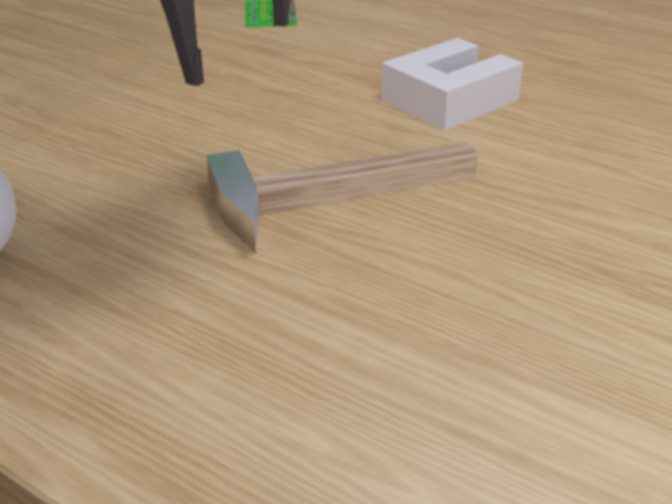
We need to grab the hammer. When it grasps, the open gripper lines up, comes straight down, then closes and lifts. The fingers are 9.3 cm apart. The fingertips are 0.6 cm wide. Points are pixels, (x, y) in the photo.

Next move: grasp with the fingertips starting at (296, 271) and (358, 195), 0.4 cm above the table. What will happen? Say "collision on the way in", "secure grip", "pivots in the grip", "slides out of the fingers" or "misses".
collision on the way in
